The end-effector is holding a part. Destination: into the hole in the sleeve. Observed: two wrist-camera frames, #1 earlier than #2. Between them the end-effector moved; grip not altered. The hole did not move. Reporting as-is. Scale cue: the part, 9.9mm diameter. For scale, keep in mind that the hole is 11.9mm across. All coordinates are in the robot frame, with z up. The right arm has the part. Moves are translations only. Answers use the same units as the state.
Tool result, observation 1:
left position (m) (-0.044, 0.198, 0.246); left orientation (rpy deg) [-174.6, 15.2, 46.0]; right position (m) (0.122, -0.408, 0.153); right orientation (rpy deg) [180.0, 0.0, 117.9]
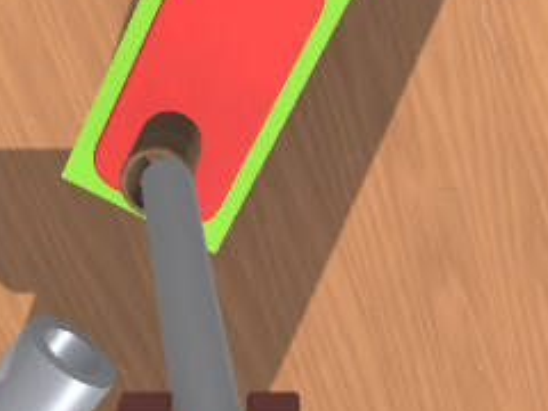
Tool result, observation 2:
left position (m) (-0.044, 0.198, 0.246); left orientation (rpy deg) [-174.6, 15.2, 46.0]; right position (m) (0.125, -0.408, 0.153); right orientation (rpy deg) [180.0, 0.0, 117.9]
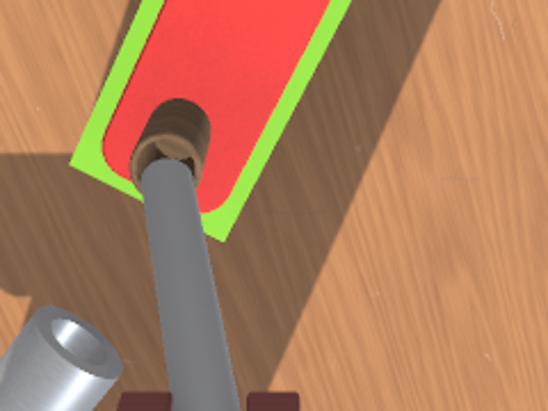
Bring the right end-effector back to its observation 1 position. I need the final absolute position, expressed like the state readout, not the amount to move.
(0.122, -0.408, 0.153)
